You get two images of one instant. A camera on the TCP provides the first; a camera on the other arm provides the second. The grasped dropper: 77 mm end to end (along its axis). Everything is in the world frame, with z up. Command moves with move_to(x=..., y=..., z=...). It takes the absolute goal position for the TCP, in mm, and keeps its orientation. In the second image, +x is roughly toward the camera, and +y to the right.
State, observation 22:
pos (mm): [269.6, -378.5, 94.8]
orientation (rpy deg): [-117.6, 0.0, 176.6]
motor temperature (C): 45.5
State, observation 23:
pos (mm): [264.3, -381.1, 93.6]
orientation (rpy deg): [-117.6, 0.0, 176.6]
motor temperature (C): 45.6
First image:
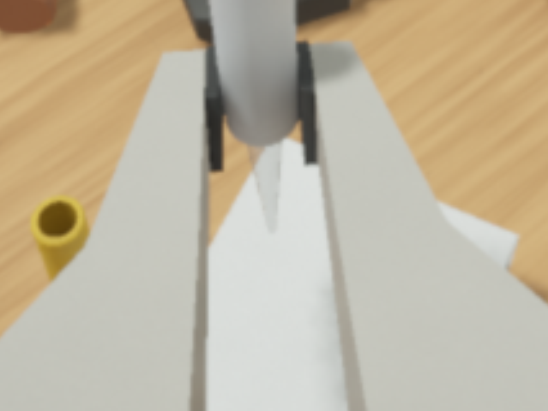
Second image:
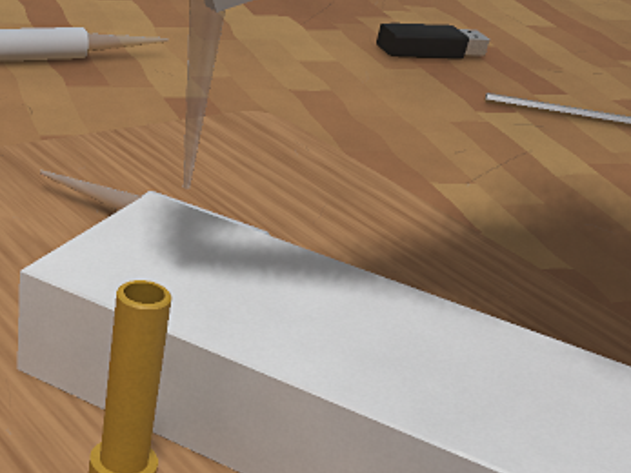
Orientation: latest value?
[-117.6, 0.0, 176.6]
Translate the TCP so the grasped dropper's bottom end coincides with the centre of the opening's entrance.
move_to(x=302.6, y=-390.3, z=90.4)
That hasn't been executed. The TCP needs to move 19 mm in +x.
move_to(x=283.3, y=-381.1, z=93.6)
